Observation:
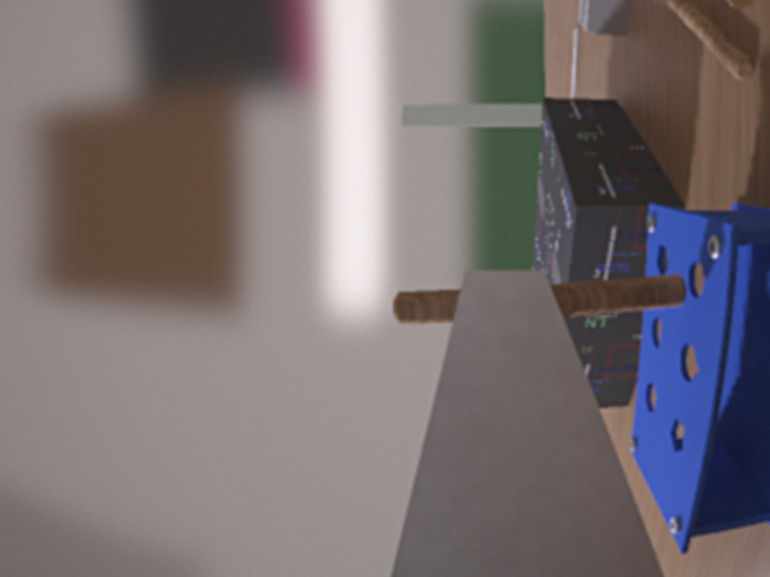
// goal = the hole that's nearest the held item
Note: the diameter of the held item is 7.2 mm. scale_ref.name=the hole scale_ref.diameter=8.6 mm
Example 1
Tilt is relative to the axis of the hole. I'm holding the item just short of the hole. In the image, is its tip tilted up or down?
Up
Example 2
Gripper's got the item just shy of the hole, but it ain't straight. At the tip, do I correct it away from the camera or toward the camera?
Away
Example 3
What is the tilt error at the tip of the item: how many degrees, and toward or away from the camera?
3.3° toward the camera
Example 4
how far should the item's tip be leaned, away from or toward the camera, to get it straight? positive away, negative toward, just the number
+3.3°
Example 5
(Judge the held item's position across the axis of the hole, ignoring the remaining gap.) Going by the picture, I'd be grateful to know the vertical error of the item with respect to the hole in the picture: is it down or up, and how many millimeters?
Down, 2.2 mm
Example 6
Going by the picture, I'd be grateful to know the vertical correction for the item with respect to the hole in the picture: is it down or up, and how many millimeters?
Up, 2.2 mm
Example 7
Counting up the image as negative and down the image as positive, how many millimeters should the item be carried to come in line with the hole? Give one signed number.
-2.2 mm
